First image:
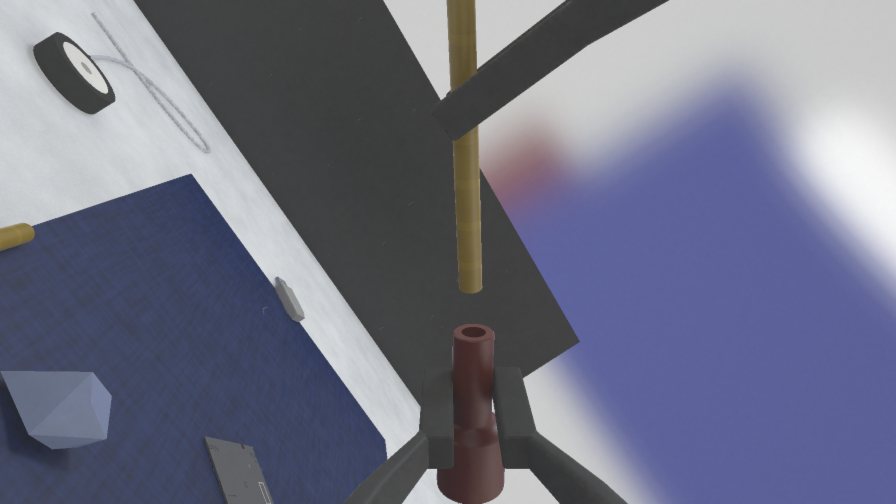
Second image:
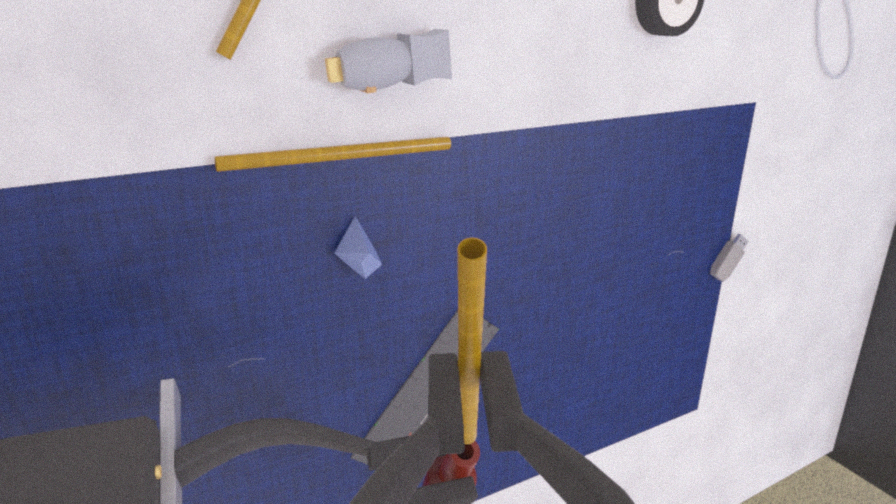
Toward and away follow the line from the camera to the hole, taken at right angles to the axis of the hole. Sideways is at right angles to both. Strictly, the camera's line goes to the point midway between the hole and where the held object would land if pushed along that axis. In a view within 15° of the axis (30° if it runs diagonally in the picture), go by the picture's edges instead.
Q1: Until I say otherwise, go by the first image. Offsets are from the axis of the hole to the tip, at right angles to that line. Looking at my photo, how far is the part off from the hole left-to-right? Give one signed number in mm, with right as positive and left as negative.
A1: -1.2 mm
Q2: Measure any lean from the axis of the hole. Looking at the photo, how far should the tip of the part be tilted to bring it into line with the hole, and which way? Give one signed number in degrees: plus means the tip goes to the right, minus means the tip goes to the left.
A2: -3°
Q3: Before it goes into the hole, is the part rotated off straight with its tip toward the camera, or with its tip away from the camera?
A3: It's rotated with its tip away from the camera.
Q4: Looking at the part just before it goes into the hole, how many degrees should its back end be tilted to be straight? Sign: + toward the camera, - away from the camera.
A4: -9°
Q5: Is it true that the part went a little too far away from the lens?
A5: No
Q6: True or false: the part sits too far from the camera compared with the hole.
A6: False
